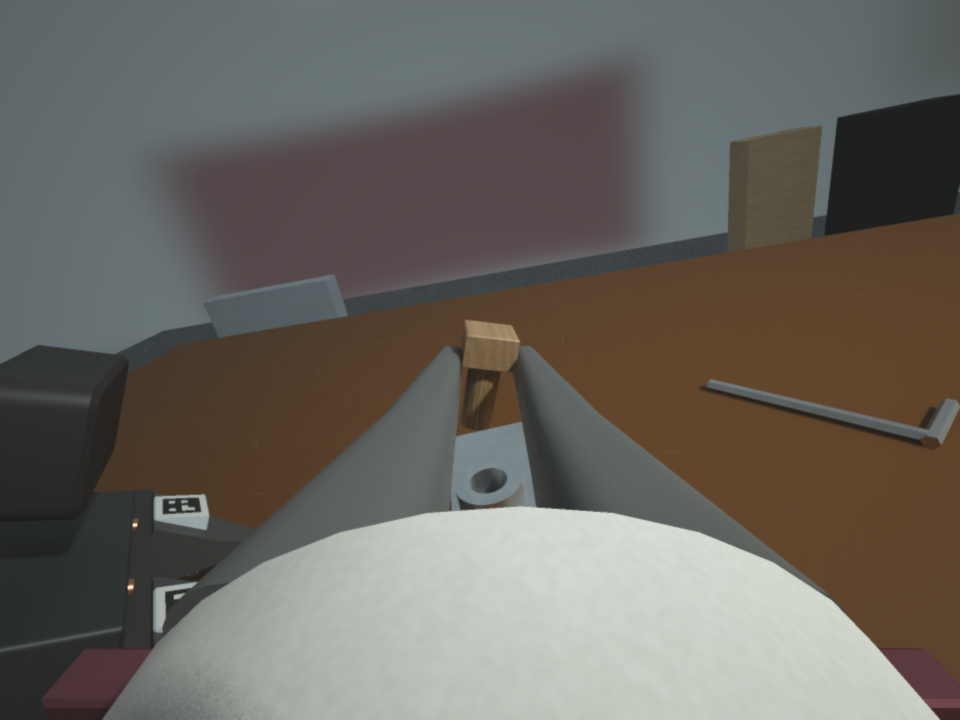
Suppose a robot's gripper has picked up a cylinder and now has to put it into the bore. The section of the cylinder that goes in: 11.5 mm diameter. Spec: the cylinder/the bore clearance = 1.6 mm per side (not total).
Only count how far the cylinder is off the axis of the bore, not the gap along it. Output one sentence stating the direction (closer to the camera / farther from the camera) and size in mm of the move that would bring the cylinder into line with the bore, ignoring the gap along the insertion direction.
Move it 3.2 mm closer to the camera.
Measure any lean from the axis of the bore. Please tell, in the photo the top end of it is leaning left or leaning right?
right
